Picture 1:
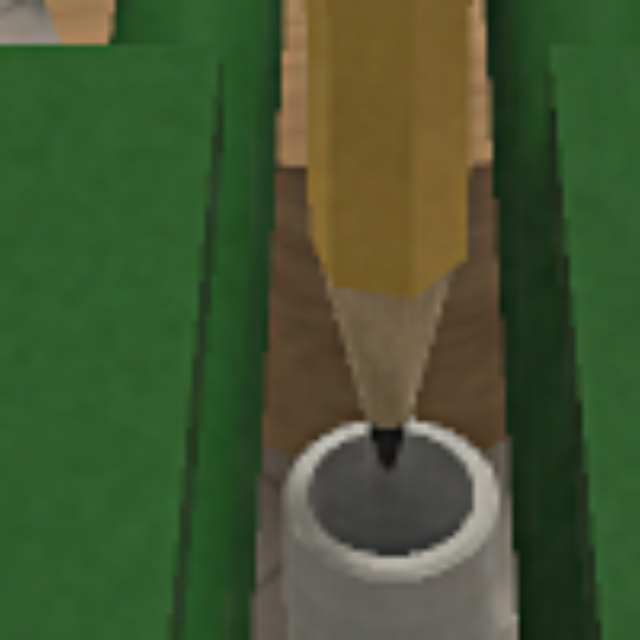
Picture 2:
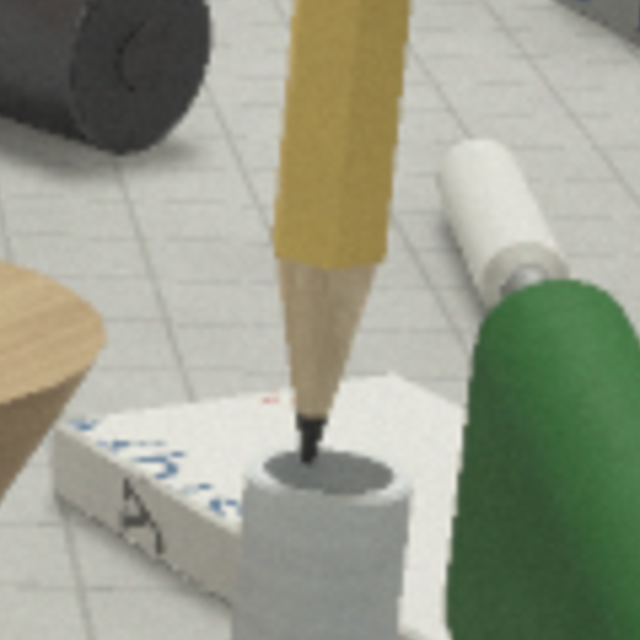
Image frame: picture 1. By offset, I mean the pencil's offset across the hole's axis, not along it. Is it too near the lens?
No
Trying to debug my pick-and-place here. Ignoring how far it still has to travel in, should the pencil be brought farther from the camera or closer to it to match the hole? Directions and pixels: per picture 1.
Closer
